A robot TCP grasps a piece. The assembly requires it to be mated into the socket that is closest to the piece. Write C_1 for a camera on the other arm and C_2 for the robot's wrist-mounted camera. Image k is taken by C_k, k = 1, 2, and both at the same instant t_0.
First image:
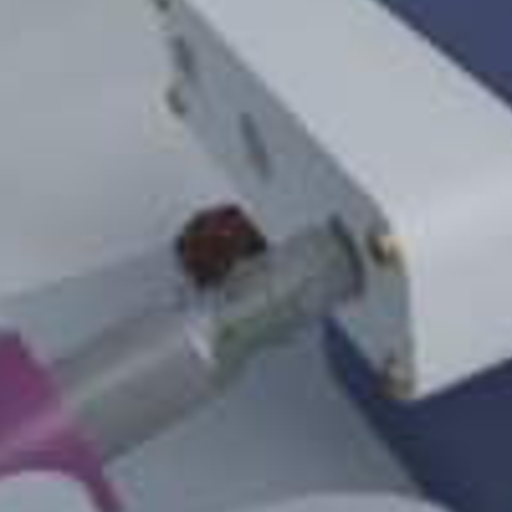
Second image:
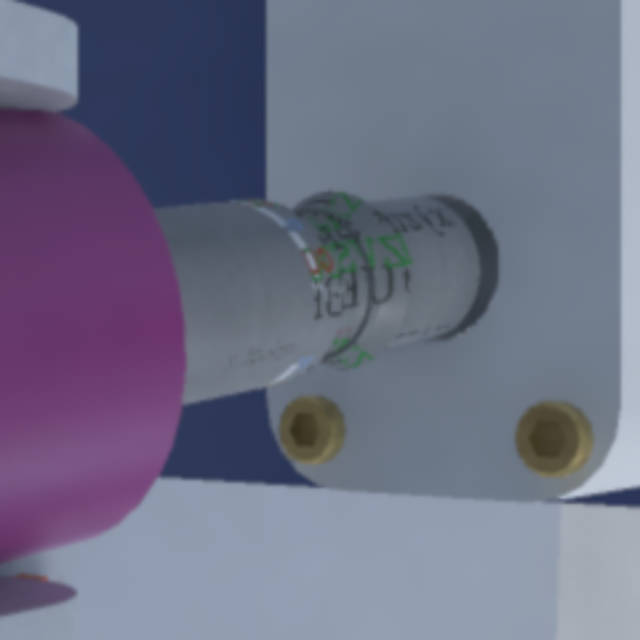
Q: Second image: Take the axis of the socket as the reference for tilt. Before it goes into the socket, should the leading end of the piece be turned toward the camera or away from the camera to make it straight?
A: away

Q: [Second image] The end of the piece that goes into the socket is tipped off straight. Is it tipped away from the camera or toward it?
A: toward

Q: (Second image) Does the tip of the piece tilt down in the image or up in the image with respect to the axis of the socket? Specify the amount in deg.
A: Up, 8°
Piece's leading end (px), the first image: (335, 260)
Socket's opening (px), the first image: (345, 256)
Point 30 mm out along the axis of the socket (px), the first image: (155, 329)
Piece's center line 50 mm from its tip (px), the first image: (36, 438)
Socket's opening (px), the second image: (432, 267)
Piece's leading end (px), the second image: (422, 267)
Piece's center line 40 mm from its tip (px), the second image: (84, 319)
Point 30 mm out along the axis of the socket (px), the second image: (229, 252)
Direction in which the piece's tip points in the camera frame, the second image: [0.70, -0.12, 0.70]
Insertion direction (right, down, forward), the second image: [0.62, 0.00, 0.78]
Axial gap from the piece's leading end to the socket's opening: 1.8 mm
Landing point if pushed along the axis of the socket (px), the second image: (432, 268)
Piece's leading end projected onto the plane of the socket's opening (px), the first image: (345, 256)
